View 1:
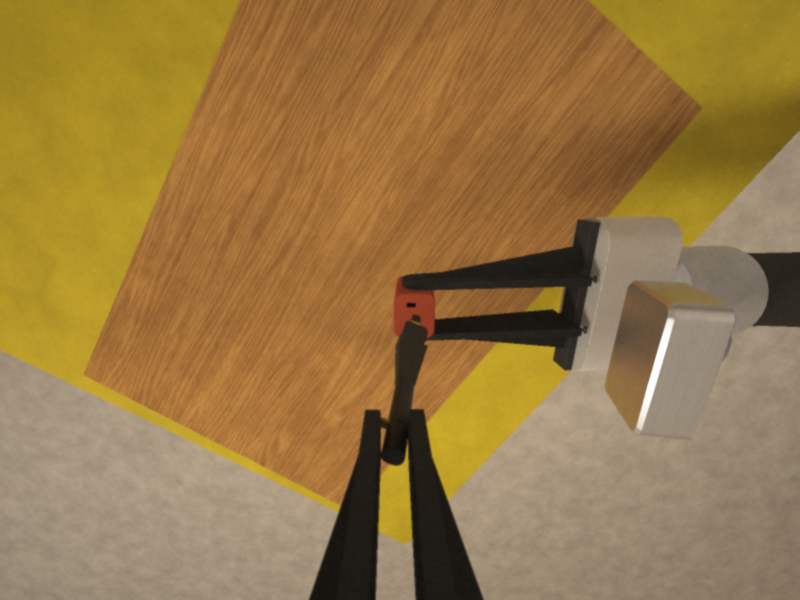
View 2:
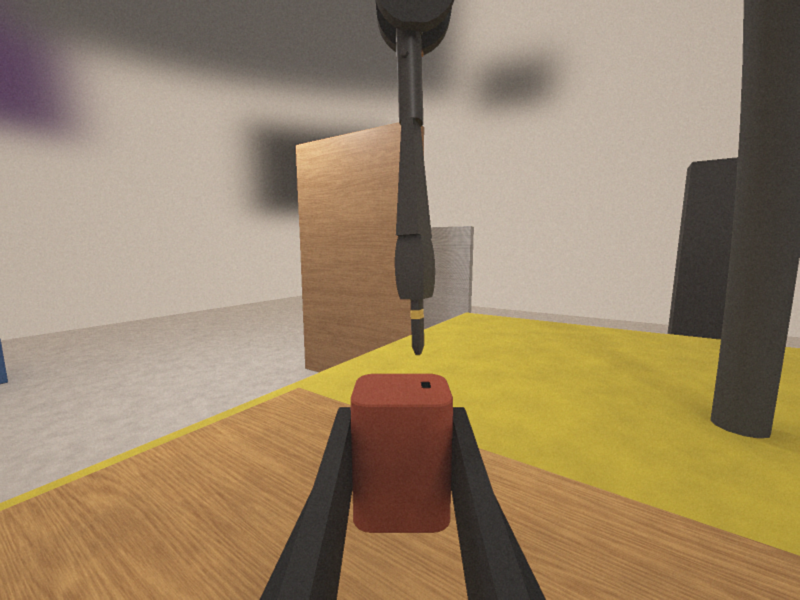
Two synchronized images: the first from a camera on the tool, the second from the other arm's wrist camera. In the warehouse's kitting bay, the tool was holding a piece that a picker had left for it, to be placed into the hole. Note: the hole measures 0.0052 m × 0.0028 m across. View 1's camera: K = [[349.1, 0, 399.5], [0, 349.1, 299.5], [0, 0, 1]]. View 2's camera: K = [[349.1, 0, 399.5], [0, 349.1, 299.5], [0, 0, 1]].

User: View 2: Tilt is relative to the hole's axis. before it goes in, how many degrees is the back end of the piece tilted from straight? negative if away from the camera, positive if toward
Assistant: -4°

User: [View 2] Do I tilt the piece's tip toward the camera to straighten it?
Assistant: No.

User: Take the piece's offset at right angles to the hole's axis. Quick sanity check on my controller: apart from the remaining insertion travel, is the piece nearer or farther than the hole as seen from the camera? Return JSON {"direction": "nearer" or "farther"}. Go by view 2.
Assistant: {"direction": "nearer"}

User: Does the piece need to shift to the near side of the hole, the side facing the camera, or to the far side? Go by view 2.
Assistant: far

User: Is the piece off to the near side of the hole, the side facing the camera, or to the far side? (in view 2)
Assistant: near

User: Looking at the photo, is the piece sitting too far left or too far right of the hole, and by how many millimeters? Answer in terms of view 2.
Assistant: Too far left, 2.2 mm

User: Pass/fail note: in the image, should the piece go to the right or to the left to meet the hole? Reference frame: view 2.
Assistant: To the right

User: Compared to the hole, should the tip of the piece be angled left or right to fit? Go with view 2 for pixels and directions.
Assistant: Left.

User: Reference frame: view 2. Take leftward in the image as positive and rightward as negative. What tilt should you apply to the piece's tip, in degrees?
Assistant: 2°

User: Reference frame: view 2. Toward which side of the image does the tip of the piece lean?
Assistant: Right
